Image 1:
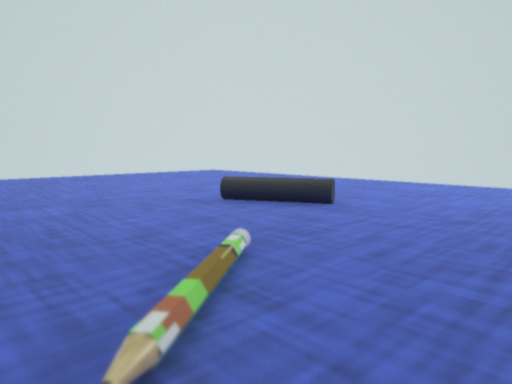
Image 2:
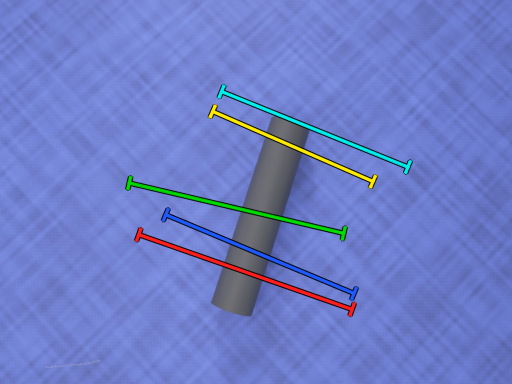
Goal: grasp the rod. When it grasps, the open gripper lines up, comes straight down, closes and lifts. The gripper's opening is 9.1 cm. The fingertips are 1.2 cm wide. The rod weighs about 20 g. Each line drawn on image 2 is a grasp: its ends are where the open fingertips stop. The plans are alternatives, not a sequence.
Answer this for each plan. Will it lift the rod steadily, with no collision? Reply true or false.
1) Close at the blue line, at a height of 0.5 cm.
true
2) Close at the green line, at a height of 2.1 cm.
false
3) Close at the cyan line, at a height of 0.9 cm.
true
